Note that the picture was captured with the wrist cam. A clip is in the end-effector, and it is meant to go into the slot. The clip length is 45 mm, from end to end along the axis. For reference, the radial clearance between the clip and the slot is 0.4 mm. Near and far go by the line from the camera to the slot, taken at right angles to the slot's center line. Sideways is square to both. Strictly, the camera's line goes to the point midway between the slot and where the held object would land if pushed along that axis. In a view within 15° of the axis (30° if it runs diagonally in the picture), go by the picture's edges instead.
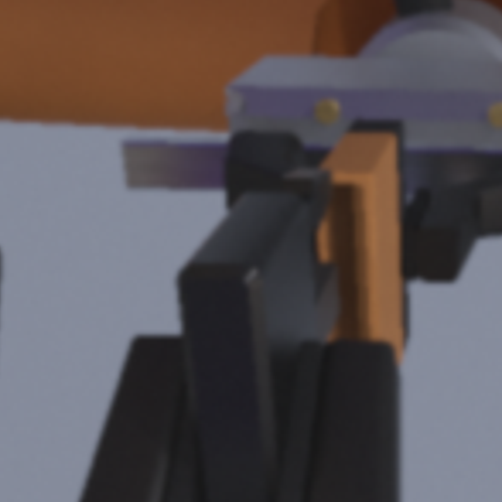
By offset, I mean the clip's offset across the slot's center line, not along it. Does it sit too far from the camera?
No.
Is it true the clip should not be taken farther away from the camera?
No
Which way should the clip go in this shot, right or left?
It should go right.
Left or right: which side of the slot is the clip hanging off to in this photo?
left
